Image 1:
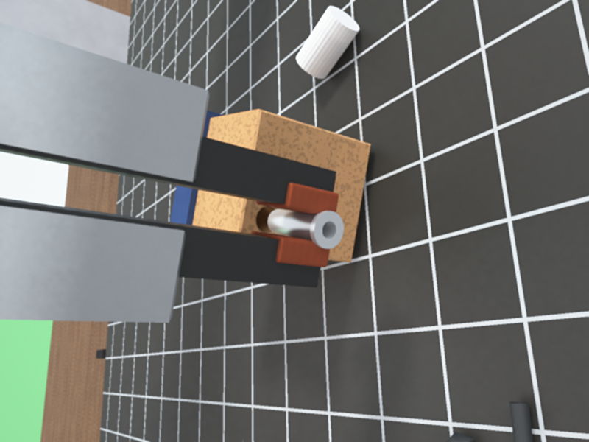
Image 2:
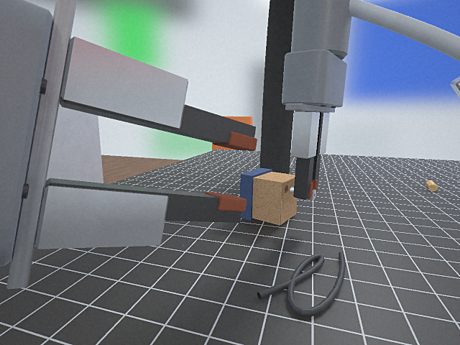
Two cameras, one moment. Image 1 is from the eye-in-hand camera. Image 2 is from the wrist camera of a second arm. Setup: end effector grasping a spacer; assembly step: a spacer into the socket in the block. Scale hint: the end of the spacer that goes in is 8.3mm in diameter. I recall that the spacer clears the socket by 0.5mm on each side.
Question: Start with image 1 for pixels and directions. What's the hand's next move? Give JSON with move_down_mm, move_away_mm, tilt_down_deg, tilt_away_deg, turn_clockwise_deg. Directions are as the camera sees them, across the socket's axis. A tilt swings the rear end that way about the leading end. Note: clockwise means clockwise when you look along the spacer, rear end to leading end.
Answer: {"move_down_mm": 0.0, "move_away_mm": 0.0, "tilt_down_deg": 0, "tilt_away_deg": 0, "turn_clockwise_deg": 0}
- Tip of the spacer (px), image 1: (278, 221)
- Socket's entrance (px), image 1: (268, 219)
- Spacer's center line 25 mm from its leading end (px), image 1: (323, 229)
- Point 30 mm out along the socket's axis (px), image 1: (320, 228)
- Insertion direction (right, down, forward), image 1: [-0.56, -0.09, 0.82]
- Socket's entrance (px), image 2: (286, 189)
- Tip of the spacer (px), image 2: (291, 190)
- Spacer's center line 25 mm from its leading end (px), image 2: (312, 194)
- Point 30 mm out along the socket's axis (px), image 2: (311, 193)
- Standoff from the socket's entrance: 6.2 mm
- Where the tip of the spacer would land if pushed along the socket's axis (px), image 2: (286, 189)
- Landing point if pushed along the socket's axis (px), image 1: (268, 219)
